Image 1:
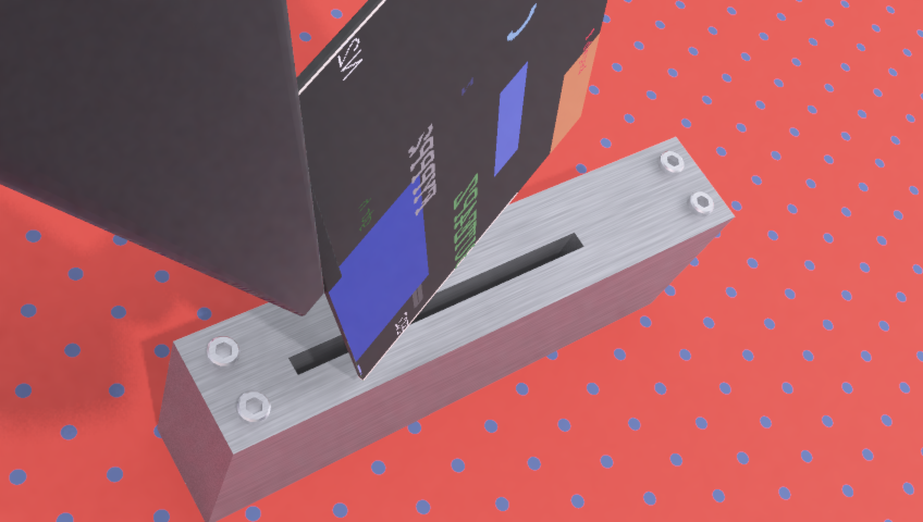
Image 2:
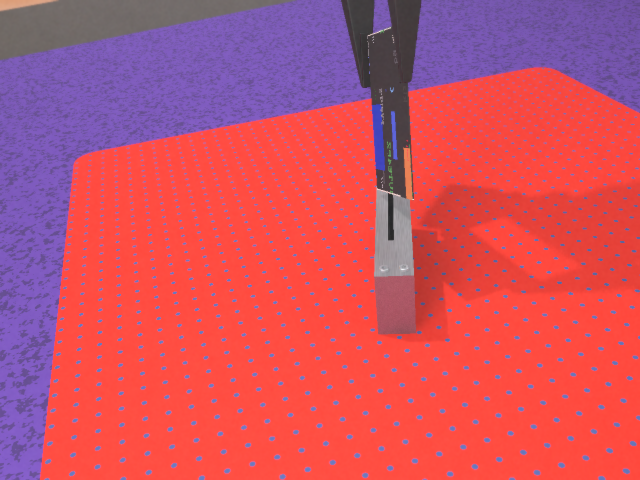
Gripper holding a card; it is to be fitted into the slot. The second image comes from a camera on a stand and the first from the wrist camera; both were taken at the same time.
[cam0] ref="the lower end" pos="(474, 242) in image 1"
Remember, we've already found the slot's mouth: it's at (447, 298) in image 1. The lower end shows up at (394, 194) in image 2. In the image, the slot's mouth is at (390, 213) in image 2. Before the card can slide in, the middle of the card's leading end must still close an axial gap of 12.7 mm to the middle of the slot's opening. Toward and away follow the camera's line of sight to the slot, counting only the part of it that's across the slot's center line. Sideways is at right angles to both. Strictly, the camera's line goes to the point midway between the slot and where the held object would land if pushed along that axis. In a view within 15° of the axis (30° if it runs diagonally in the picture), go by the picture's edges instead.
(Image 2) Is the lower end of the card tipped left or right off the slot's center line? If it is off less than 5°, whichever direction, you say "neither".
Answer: neither
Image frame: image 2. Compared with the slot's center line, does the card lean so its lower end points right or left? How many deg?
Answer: 1° right
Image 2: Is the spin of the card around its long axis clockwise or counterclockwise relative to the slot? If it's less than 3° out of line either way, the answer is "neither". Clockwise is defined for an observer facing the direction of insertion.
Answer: Counterclockwise
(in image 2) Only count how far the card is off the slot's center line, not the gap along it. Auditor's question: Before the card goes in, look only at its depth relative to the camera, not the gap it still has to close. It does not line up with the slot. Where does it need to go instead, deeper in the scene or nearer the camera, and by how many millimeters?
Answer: Deeper in the scene, 2.3 mm
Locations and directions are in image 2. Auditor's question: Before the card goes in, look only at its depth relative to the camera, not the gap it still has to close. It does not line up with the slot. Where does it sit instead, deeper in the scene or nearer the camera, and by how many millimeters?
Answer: Nearer the camera, 2.3 mm
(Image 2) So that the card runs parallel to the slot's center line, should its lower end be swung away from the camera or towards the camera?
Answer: Away
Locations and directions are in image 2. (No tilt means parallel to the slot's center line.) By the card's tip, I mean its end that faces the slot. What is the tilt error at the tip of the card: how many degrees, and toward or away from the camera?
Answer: 20° toward the camera
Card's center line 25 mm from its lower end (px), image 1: (476, 178)
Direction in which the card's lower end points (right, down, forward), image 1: [0.00, 0.32, 0.95]
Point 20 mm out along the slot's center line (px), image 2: (389, 180)
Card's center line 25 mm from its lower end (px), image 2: (391, 148)
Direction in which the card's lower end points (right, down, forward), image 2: [0.08, 0.98, 0.20]
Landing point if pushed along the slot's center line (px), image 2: (395, 215)
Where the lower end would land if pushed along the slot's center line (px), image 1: (450, 280)
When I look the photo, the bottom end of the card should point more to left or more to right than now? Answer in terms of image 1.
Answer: left
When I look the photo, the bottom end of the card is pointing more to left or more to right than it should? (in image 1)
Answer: right
